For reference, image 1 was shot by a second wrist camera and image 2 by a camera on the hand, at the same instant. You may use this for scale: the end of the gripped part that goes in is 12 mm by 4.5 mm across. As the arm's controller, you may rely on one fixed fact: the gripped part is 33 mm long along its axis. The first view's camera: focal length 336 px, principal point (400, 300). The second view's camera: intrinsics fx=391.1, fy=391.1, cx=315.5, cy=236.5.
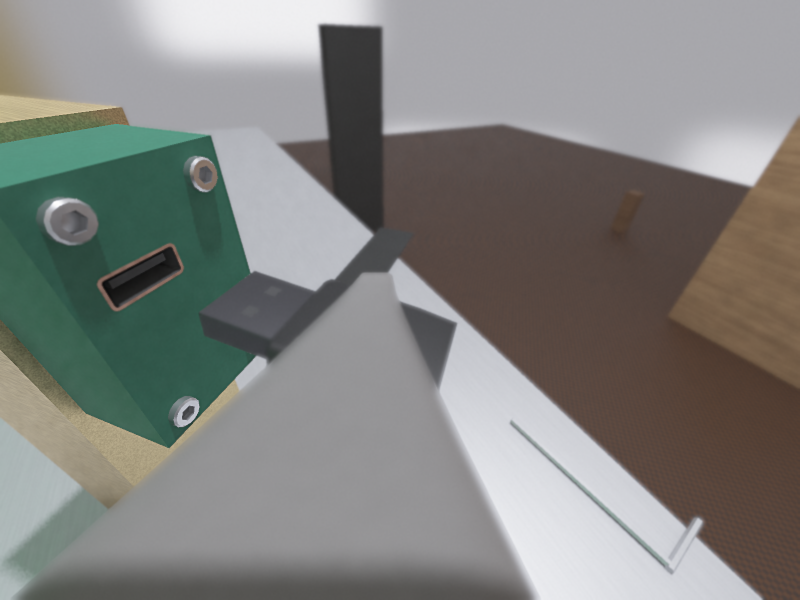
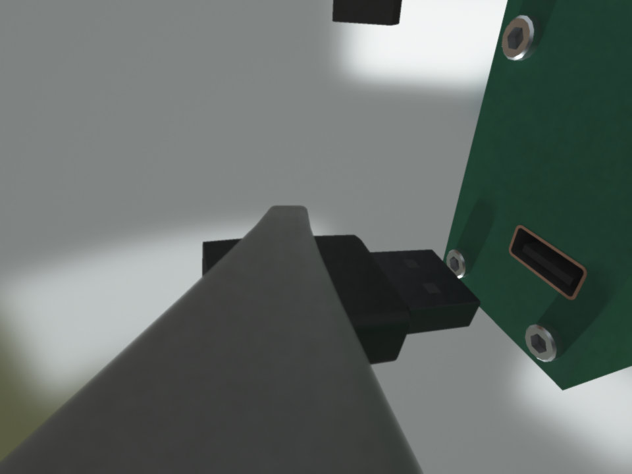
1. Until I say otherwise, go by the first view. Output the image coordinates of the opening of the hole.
(145, 275)
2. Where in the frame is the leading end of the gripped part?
(230, 300)
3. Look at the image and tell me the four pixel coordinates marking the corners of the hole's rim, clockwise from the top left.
(99, 282), (171, 245), (181, 269), (116, 309)
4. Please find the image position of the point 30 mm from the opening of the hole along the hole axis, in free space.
(302, 316)
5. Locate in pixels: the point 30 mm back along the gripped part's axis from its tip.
(418, 367)
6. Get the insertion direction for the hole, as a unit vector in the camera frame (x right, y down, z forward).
[-0.94, -0.22, 0.25]
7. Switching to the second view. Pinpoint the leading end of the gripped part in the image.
(450, 285)
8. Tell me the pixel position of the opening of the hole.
(543, 260)
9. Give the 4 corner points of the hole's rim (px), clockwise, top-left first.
(519, 226), (585, 271), (571, 298), (510, 251)
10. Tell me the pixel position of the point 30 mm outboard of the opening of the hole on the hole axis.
(370, 299)
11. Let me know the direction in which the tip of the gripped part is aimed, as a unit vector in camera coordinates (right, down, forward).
[0.94, -0.03, 0.34]
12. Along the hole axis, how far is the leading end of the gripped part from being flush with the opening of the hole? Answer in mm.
17.9 mm
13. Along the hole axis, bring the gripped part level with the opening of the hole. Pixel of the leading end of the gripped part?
(547, 263)
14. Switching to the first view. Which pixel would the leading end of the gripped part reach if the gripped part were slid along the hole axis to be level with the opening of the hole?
(141, 277)
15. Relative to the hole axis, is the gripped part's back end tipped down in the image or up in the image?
Down
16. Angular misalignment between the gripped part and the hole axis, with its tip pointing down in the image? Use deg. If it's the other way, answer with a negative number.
-5
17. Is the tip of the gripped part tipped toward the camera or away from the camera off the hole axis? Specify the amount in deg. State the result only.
Toward, 7 degrees
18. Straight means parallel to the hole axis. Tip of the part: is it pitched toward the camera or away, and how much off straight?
Toward, 7°
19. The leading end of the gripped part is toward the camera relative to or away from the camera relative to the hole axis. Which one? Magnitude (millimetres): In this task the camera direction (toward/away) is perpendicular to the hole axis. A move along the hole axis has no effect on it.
Toward, 0.5 mm
